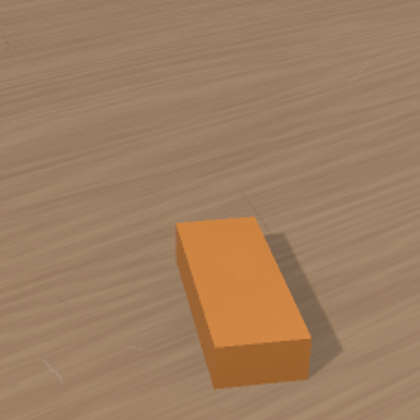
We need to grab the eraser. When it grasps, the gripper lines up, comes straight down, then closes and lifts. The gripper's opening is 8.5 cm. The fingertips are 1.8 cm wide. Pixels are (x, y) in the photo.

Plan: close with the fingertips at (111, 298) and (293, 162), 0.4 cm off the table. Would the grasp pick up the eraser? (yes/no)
no
